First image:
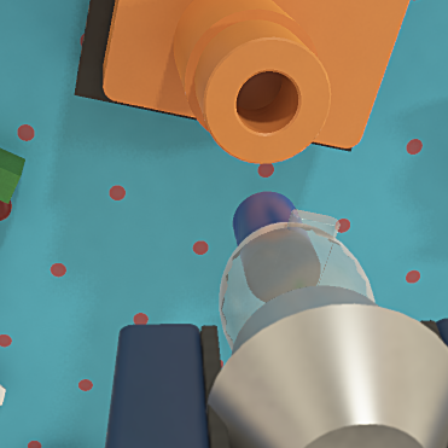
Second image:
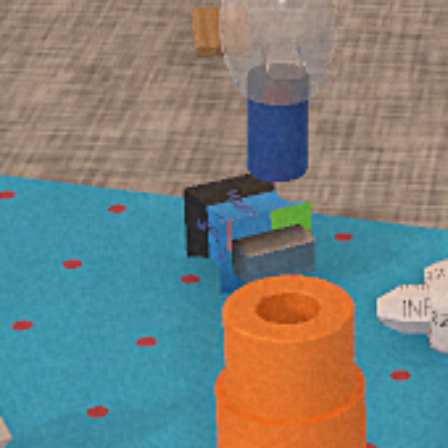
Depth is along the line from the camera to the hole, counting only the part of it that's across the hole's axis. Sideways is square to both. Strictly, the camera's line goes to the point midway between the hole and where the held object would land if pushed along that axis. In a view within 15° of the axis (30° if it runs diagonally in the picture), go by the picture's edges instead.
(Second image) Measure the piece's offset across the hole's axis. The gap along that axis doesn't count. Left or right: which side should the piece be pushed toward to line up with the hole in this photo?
right
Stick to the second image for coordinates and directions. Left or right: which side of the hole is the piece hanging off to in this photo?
left
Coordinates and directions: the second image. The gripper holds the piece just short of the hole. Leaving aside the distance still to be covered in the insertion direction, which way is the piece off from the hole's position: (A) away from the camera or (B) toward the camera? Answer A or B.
A
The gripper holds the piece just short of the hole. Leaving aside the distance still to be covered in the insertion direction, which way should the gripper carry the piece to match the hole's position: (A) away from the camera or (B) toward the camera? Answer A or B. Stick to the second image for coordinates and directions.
B
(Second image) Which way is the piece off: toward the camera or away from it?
Away from the camera, 15 mm.
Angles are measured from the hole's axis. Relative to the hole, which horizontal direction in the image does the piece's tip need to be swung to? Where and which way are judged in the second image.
Right
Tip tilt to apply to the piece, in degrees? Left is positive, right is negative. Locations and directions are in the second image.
-1.9°
